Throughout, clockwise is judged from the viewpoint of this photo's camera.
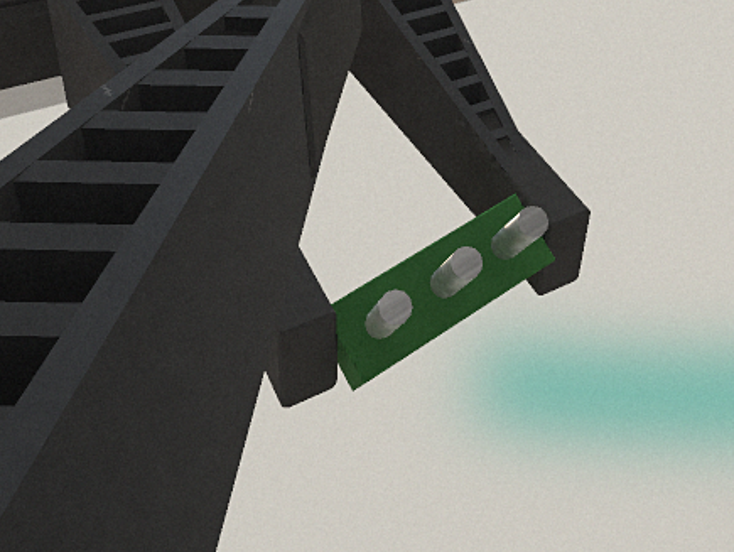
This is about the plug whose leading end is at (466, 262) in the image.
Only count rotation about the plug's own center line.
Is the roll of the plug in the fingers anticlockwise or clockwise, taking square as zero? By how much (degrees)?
9° anticlockwise
